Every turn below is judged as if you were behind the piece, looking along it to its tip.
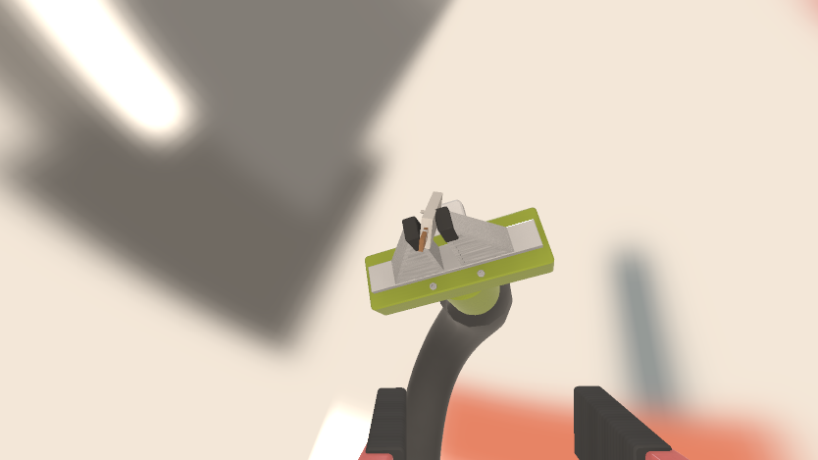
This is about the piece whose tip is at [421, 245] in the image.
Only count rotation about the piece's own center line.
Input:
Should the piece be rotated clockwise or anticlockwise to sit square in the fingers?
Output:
clockwise
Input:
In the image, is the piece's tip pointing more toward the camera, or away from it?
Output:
toward
